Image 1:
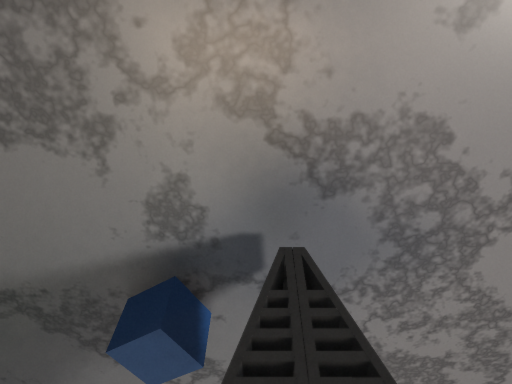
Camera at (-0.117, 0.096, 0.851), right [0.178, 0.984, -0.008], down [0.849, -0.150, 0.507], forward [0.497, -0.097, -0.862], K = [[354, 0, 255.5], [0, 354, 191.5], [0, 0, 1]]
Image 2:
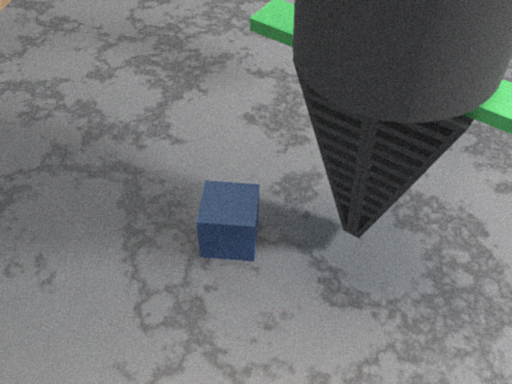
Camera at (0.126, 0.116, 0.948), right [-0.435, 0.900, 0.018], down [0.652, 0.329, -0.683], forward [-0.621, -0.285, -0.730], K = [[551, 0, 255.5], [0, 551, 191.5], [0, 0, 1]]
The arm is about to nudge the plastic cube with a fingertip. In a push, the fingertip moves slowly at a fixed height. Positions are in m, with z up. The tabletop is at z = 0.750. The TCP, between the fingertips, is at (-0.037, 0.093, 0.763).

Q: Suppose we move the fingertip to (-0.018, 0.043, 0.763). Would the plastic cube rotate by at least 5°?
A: Yes

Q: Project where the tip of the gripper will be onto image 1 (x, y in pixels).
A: (162, 320)
